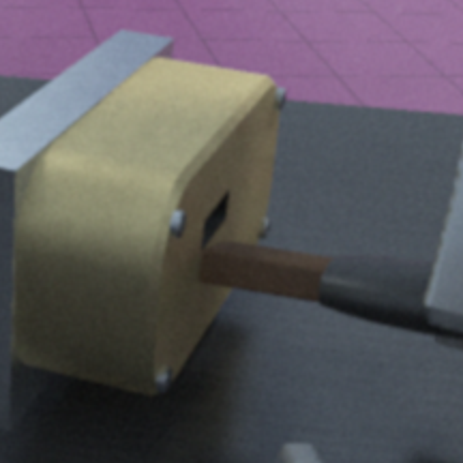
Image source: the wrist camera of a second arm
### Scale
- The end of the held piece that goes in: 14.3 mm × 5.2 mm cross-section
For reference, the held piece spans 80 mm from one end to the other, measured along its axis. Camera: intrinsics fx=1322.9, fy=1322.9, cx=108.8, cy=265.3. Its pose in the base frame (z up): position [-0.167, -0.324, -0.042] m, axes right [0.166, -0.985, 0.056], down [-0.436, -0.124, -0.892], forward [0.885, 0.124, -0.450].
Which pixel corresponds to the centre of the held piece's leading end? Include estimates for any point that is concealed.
(212, 260)
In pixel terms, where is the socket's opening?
(215, 219)
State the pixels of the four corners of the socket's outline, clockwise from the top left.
(230, 187), (226, 217), (200, 253), (203, 221)
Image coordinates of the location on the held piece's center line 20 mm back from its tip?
(338, 281)
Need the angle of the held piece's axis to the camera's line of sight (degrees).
76
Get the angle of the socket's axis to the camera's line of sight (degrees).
77
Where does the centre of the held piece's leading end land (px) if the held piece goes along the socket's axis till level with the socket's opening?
(206, 259)
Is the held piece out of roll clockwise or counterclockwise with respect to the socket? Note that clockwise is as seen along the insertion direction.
clockwise
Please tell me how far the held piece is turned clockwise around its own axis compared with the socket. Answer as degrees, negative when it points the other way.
17
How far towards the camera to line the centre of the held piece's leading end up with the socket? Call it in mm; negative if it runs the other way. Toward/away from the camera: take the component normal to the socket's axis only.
-1
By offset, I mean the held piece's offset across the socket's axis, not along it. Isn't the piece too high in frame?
No
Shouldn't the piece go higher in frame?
Yes
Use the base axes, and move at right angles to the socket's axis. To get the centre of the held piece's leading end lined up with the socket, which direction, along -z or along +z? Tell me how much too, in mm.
6 mm +z
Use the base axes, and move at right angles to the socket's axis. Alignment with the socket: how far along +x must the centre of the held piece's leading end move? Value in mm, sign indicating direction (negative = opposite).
3
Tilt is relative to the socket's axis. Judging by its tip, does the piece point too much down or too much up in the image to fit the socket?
down
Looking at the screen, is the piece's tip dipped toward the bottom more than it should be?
Yes
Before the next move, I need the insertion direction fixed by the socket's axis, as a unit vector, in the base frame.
[0.19, 0.98, 0.00]
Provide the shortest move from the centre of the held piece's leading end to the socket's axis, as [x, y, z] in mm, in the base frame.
[3.2, -0.6, 5.5]
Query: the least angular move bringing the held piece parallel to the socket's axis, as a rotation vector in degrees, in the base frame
[3, -1, 0]
